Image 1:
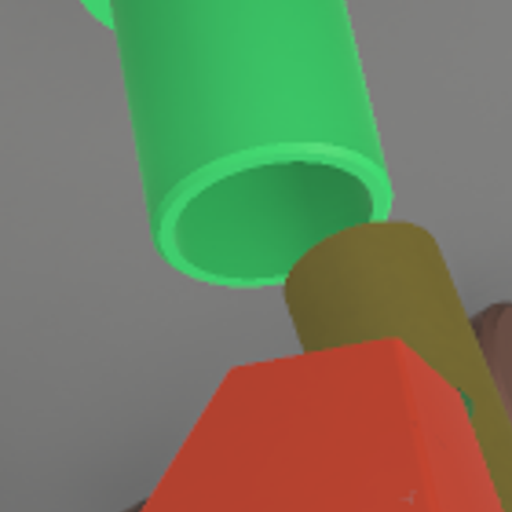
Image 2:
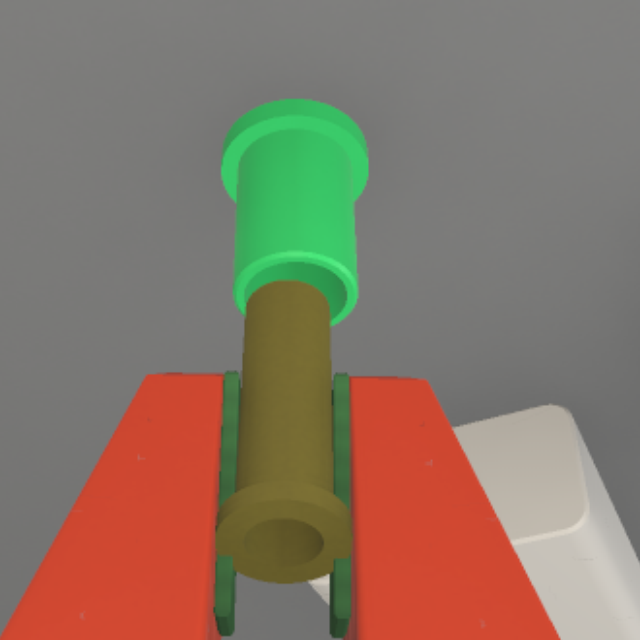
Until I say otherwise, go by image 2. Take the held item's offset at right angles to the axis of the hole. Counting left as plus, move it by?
-0.8 mm

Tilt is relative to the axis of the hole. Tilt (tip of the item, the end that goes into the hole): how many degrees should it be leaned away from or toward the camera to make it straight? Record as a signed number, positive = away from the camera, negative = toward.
-7°

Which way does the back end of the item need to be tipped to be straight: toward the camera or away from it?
The back end needs to be tipped away from the camera.

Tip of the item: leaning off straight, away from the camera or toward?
Away

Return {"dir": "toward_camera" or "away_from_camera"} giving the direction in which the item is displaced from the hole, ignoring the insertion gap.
{"dir": "toward_camera"}

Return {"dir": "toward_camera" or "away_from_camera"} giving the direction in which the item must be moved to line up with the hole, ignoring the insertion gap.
{"dir": "away_from_camera"}
